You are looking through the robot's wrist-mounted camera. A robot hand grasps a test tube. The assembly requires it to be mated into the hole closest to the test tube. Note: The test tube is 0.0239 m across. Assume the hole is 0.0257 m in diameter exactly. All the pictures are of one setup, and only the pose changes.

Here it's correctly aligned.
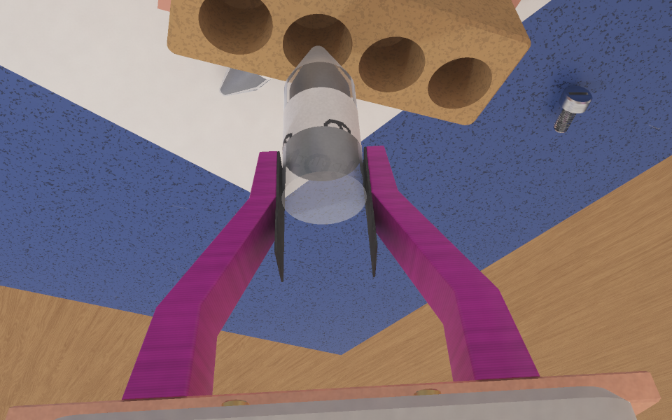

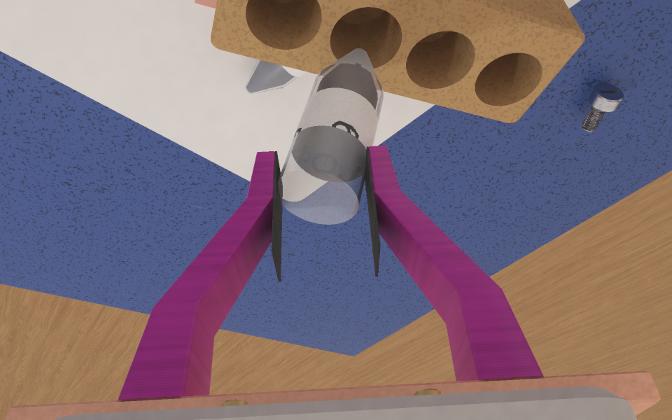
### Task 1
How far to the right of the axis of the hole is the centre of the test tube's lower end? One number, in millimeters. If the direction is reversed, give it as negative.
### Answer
-3.0

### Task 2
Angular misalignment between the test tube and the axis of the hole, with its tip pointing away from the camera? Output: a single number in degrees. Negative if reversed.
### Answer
3

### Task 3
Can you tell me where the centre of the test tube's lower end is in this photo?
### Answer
(359, 55)

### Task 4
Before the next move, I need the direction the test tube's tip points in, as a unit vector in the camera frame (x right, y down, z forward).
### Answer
[0.20, -0.78, 0.60]
